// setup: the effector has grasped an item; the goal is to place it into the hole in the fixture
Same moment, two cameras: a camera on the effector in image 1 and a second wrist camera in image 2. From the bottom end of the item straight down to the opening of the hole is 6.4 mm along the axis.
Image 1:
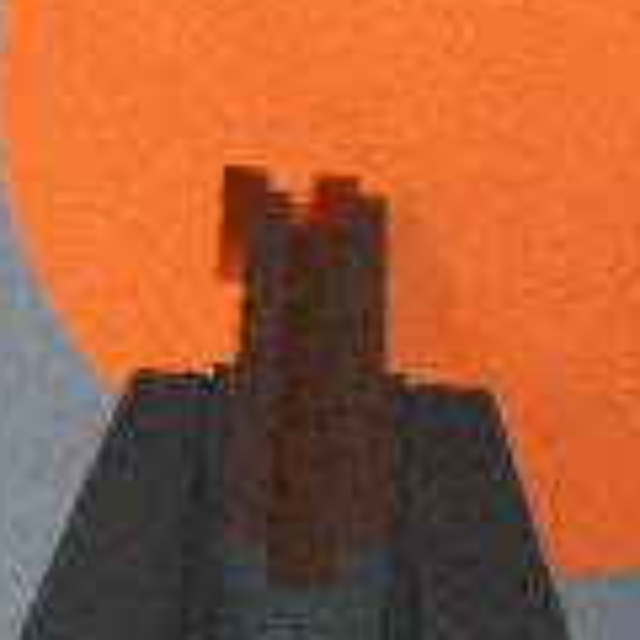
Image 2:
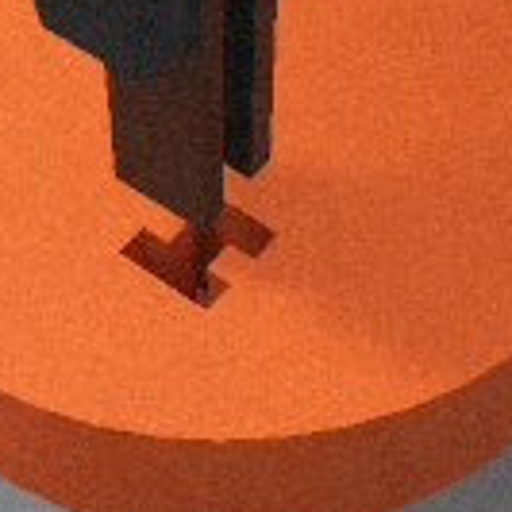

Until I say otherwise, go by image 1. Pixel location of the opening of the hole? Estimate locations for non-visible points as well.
(287, 229)
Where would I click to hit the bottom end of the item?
(316, 249)
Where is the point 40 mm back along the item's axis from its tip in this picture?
(299, 608)
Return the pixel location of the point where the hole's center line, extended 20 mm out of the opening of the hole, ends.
(269, 375)
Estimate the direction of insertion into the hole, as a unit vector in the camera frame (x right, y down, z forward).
[0.14, -0.51, 0.85]
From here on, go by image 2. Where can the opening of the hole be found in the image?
(198, 243)
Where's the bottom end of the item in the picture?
(192, 168)
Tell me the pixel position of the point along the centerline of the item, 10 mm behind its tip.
(190, 88)
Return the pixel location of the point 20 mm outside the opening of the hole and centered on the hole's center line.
(188, 91)
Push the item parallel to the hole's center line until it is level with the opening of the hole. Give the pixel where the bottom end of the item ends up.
(195, 213)
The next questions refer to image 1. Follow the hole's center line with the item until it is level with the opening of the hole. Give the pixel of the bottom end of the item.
(320, 206)
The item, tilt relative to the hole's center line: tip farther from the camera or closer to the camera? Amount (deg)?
closer, 1°
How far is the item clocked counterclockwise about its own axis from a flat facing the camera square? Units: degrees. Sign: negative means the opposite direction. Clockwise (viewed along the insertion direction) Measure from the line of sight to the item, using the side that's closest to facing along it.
0
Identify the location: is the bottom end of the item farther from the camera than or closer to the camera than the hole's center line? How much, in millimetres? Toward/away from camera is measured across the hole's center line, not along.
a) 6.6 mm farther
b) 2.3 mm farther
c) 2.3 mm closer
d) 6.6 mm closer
c
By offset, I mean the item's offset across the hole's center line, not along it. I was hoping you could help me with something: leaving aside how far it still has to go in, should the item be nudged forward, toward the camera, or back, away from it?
back
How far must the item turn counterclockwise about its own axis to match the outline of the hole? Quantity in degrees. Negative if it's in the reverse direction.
-2
